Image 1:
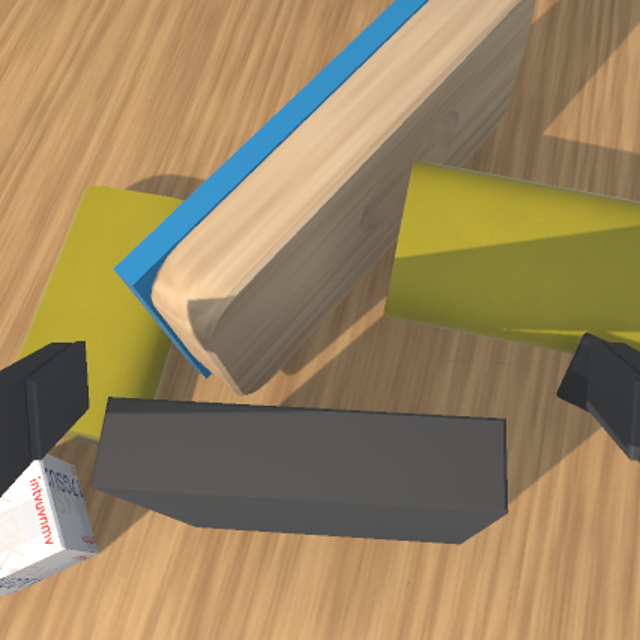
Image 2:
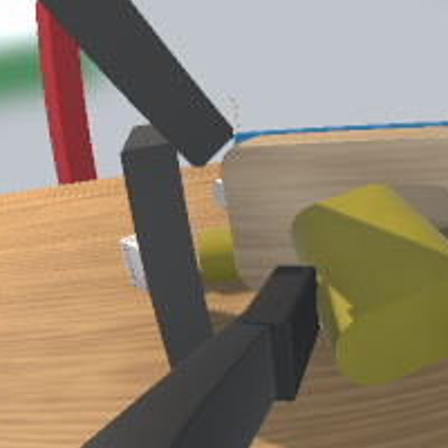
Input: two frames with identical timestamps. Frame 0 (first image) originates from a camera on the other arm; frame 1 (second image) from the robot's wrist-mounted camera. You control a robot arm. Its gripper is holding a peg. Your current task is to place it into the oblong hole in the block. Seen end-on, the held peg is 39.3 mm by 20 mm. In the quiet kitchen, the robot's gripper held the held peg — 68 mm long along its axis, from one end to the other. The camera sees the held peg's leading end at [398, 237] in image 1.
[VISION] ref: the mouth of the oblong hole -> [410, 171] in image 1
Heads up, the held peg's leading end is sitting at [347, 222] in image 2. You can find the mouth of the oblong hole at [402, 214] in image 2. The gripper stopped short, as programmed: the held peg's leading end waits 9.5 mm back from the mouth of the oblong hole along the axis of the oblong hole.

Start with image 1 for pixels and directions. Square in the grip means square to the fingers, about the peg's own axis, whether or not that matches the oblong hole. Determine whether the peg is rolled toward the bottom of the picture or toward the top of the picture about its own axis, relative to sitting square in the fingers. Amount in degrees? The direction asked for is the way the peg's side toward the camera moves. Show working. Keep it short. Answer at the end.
Across its tip, its midline runs from [383, 315] to [412, 162]
Square in the fingers, that would run from [384, 309] to [410, 171]
So it's rolled about 15° toward the bottom of the picture
Answer: down, 15°
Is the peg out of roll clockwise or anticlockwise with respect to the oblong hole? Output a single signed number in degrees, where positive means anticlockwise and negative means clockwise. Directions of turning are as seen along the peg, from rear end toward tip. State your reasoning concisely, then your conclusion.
Across its tip, its midline runs from [383, 315] to [412, 162]
Matched to the oblong hole, that would run from [384, 311] to [411, 169]
So it's rolled about 11° anticlockwise
Answer: 11
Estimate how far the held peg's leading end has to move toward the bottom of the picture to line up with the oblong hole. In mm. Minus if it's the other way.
-15.1
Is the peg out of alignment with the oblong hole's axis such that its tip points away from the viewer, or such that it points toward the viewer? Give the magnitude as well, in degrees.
toward, 17°
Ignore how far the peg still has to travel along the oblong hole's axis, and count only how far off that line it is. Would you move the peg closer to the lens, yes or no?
No
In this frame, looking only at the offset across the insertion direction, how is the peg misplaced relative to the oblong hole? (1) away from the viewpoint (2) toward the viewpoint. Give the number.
2
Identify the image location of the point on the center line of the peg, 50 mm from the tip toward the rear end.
[604, 277]
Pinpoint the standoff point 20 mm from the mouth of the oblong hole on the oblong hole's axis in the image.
[474, 215]
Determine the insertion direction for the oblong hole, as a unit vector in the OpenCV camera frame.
[-0.76, -0.58, 0.30]
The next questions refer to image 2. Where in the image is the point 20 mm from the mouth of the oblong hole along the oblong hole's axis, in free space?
[391, 235]
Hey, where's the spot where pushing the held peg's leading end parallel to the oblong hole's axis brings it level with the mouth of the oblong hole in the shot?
[354, 213]
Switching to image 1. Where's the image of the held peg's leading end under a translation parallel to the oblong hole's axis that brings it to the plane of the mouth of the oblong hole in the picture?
[368, 215]
